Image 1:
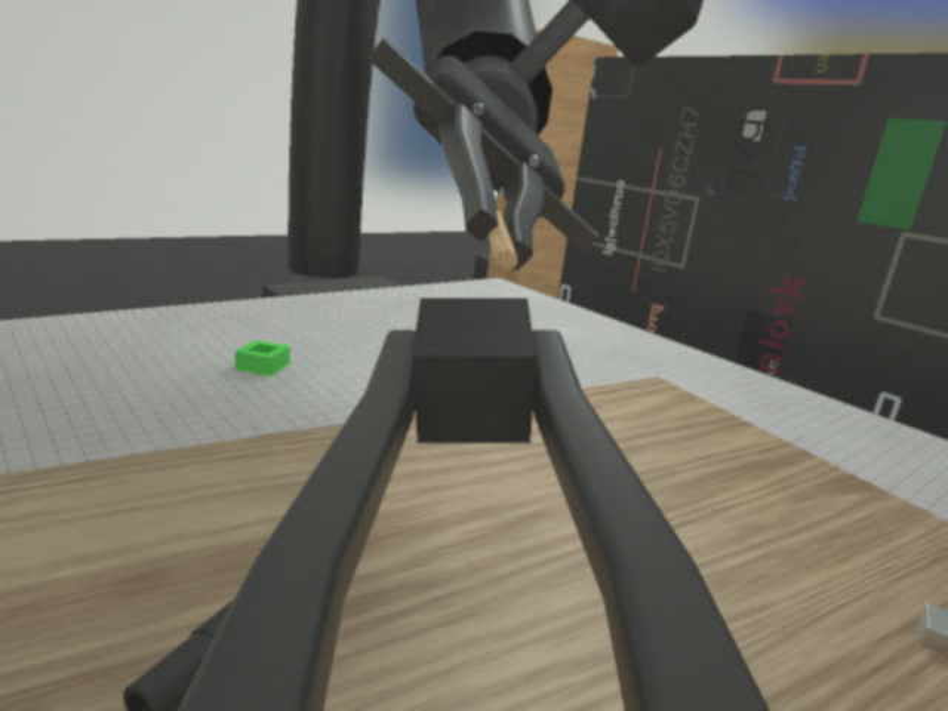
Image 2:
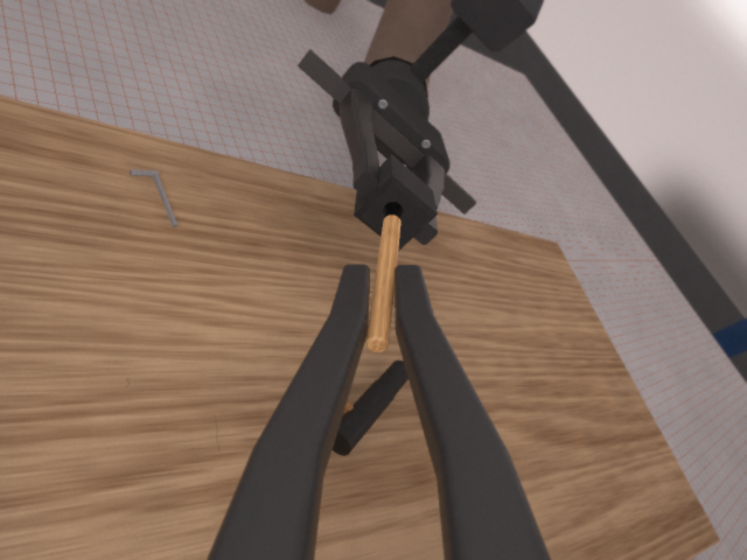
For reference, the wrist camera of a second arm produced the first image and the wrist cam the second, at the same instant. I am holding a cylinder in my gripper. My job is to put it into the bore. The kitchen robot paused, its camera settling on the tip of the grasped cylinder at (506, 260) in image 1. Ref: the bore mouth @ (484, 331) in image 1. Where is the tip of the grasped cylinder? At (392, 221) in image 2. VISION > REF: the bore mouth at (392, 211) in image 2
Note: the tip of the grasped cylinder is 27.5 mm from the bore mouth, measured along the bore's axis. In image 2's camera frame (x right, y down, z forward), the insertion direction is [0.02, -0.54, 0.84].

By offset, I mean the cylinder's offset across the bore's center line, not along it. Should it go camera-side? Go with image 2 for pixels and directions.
No.
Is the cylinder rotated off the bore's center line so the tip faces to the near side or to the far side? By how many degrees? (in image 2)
Near side, 8.1°
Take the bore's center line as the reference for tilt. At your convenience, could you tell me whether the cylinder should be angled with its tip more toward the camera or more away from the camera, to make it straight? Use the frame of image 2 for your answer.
Away
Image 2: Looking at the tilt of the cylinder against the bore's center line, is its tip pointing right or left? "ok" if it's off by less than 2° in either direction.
Right
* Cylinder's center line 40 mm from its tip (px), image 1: (496, 228)
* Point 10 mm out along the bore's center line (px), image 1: (484, 311)
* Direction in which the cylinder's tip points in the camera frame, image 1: [0.04, 0.41, -0.91]
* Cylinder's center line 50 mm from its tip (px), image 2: (379, 326)
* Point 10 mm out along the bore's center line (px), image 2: (393, 222)
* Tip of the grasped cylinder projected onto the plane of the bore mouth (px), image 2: (391, 190)
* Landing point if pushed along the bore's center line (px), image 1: (511, 309)
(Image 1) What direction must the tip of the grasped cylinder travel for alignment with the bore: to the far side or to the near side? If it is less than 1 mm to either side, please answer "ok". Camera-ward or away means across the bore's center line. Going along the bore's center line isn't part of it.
Far side
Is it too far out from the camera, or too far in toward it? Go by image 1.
Too far in toward the camera, 5.6 mm.
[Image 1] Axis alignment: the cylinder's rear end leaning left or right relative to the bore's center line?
Left
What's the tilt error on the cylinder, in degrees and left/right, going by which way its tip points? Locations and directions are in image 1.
2.8° right
